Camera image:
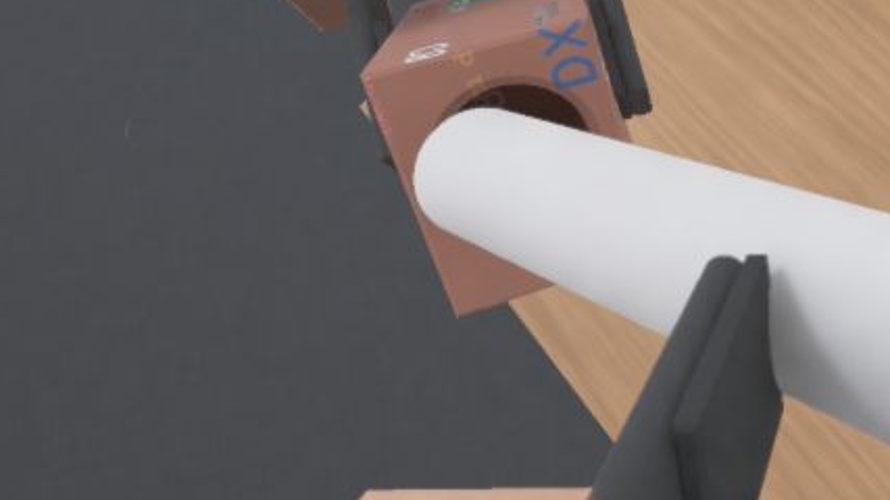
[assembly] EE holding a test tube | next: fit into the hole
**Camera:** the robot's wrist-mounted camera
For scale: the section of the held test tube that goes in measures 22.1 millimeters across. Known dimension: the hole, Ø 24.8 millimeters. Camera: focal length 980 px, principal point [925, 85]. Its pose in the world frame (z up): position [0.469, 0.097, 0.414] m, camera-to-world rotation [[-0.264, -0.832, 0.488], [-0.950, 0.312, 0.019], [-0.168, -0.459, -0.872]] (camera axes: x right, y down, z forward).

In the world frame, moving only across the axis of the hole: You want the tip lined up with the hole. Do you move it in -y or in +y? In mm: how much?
-y, 5.9 mm
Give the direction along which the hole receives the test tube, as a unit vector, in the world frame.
[0.74, 0.27, -0.62]
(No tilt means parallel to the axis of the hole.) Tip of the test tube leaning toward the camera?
No
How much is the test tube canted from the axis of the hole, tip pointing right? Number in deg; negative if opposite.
-26
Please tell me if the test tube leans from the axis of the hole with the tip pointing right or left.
left
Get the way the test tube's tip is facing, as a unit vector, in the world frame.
[0.61, 0.69, -0.40]
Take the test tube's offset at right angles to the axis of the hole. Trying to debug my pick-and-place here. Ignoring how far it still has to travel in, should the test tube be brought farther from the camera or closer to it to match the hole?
Closer
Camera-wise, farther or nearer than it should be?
Farther
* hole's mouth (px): [519, 153]
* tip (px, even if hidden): [479, 170]
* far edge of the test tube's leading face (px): [476, 227]
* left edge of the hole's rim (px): [442, 146]
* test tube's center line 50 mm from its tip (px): [640, 230]
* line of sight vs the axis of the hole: 18°
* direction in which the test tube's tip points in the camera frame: [-0.74, -0.11, 0.66]
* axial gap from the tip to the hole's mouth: 5.2 mm
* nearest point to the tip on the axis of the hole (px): [518, 163]
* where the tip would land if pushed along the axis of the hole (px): [481, 161]
